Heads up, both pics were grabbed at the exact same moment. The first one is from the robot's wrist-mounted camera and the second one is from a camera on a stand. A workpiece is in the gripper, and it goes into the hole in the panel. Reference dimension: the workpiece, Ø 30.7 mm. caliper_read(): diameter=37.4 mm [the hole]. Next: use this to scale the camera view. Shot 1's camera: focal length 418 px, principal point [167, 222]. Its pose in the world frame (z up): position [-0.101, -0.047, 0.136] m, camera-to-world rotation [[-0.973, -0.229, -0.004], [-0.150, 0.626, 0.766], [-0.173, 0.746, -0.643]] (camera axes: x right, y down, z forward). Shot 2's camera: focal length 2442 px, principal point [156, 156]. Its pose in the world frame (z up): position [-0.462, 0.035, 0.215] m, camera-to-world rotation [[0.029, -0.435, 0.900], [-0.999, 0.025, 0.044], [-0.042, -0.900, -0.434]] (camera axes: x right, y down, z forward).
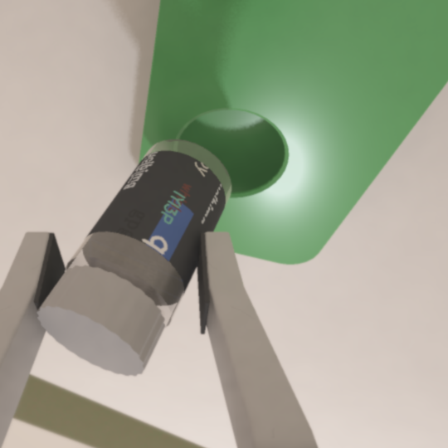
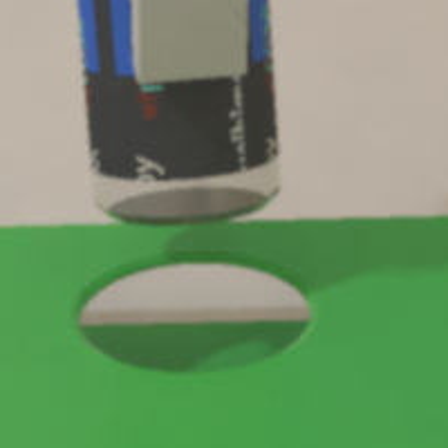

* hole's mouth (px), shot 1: [229, 157]
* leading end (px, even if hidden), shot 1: [188, 174]
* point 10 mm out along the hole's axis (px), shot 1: [227, 176]
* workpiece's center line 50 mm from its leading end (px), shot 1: [117, 295]
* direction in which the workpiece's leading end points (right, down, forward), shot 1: [0.40, -0.70, 0.60]
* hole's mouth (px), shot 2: [194, 309]
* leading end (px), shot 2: [188, 205]
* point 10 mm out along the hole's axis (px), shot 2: [192, 254]
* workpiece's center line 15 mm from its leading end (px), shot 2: [181, 116]
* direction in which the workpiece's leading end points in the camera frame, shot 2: [0.07, 0.97, 0.21]
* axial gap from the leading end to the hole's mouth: 12 mm
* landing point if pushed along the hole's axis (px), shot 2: [190, 271]
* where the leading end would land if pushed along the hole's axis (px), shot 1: [193, 150]

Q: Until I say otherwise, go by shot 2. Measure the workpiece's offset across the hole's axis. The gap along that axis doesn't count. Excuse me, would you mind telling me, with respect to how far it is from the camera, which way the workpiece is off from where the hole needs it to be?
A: Too far from the camera

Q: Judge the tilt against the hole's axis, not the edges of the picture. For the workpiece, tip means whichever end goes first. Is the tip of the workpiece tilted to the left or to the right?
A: The tip is tilted to the right.

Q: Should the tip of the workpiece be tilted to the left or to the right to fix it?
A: The tip should be tilted to the left.

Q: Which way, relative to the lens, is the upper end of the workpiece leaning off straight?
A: Away from the lens
